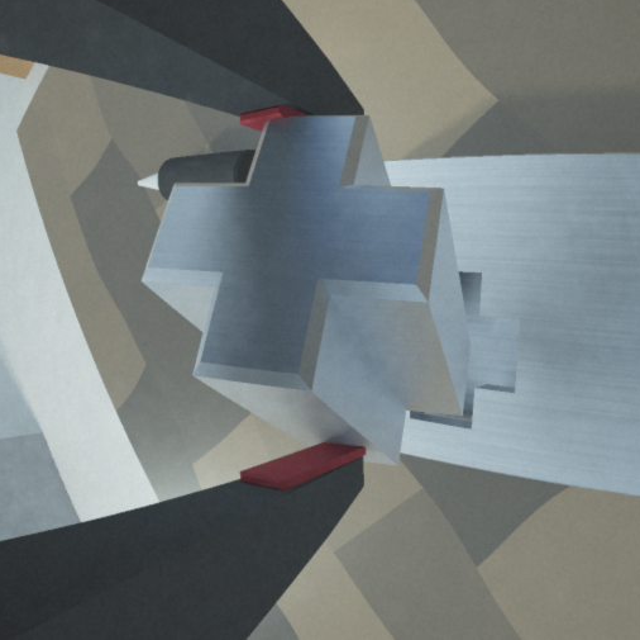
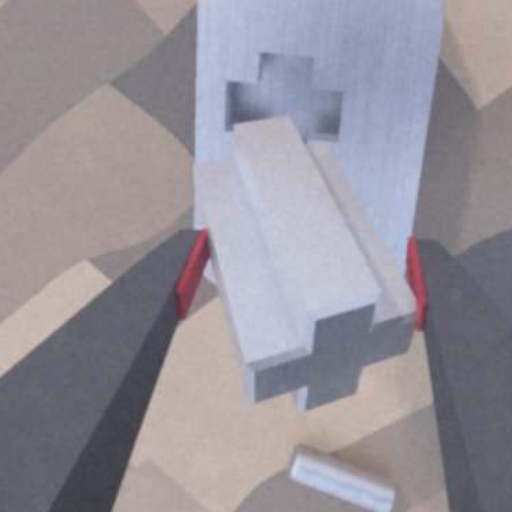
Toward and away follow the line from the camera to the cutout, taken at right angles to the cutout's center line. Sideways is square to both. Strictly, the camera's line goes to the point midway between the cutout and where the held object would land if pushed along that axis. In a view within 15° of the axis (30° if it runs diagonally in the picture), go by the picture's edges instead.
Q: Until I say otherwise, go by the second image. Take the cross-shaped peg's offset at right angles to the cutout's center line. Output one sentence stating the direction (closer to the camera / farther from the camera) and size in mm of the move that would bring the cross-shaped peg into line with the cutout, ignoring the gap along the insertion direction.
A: Move it 5 mm closer to the camera.
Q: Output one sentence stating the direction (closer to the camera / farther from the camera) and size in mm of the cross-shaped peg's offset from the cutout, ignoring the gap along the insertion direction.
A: The cross-shaped peg is 5 mm farther from the camera.
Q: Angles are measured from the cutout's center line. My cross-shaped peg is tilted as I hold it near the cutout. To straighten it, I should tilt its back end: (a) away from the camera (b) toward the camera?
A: b
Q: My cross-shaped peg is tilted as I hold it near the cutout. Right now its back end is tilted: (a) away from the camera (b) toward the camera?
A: a
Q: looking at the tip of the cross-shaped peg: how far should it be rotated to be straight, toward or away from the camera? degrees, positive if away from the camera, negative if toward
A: +11°
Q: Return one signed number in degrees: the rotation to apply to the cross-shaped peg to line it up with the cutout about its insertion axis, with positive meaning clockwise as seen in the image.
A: 4
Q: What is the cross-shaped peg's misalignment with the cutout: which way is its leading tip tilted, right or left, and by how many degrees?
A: Left, 29 degrees
